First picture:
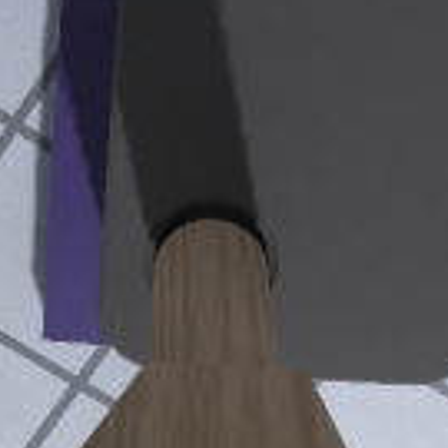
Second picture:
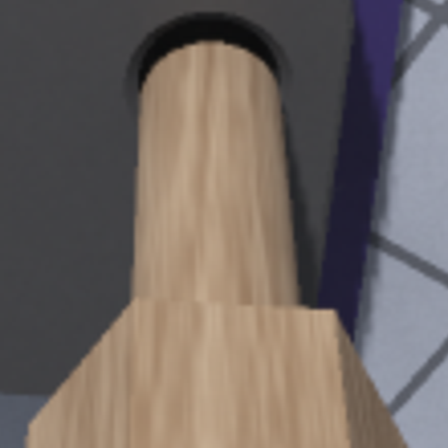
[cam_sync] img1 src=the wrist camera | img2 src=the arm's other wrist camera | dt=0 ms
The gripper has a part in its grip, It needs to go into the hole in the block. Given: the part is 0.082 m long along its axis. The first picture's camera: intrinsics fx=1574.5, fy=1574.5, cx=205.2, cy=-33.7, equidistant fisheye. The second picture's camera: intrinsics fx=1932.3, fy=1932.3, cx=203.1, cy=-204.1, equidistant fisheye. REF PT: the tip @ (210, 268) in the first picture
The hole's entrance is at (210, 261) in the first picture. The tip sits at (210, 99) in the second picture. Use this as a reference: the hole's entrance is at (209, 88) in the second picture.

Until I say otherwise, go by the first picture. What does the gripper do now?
It's lined up and straight, so guide it straight in.
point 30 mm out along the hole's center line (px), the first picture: (213, 357)
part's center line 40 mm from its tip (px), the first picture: (214, 405)
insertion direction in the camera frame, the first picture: [-0.01, -0.19, 0.98]
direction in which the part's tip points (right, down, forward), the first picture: [-0.01, -0.19, 0.98]
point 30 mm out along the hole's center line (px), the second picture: (213, 237)
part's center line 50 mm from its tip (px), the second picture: (218, 382)
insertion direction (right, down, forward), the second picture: [-0.01, -0.33, 0.94]
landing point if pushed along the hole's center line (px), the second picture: (209, 88)
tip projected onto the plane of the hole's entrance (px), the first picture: (210, 261)
